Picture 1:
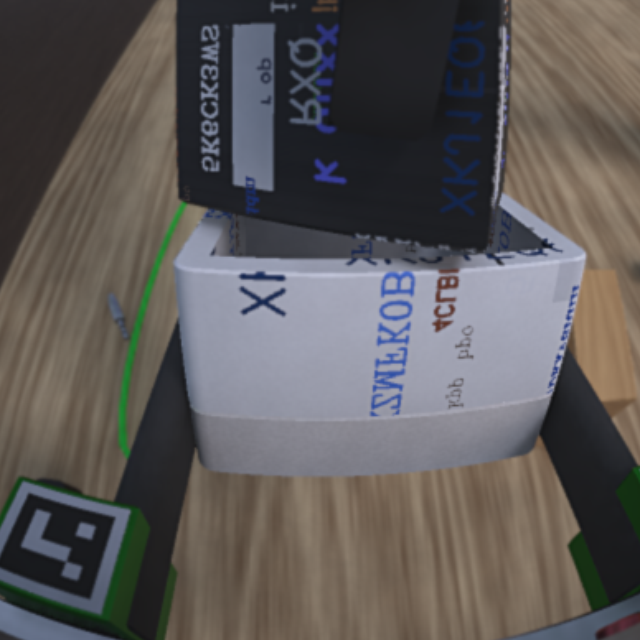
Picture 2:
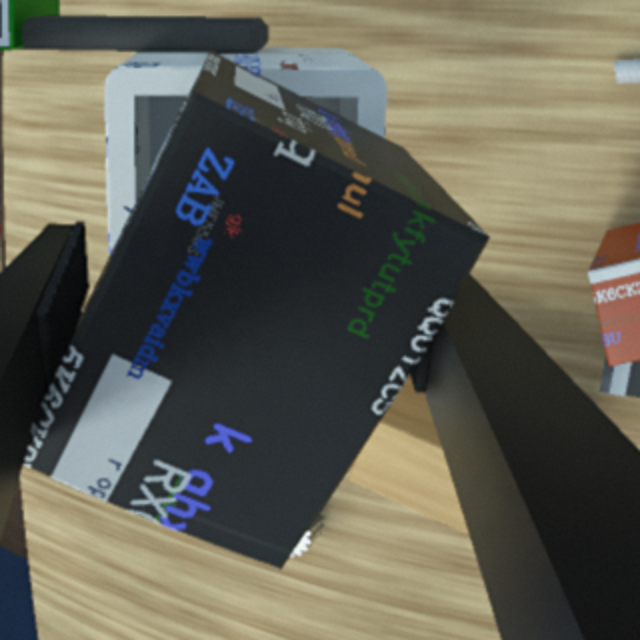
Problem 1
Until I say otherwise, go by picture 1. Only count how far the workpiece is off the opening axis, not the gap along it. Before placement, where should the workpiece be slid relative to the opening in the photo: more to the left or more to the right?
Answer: It should be slid more to the right.
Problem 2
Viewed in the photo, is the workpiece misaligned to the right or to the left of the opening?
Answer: Left
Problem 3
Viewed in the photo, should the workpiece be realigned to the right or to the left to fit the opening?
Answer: Right
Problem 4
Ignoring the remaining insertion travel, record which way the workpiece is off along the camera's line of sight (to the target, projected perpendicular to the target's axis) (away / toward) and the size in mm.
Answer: Toward, 1.3 mm
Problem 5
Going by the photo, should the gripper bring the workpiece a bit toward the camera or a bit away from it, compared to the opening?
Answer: A bit away from the camera, 1.3 mm.
